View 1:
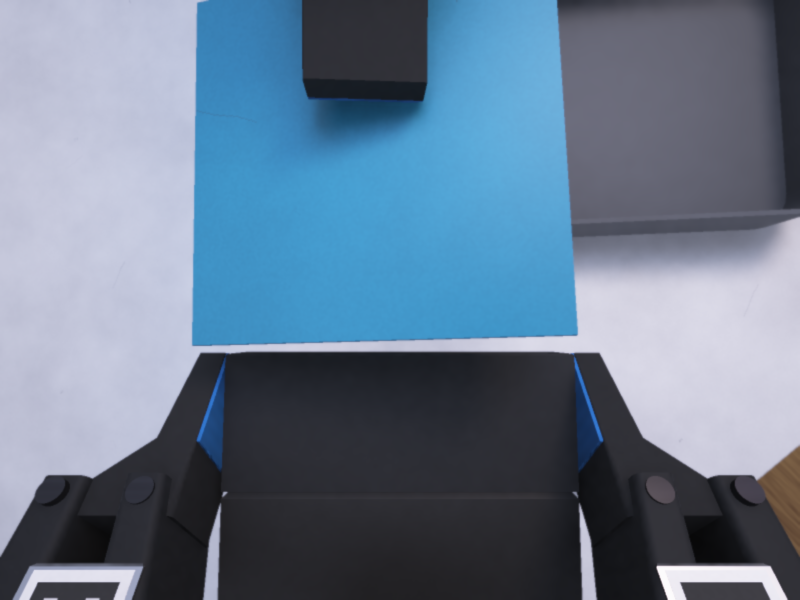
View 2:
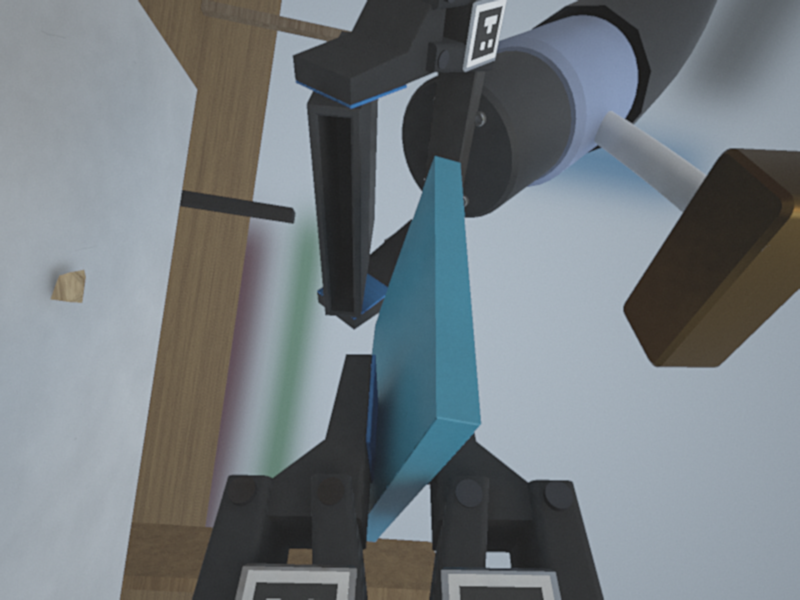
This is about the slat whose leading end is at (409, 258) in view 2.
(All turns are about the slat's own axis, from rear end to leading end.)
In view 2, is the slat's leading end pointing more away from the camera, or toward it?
away

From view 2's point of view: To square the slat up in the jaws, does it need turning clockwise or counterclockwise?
counterclockwise
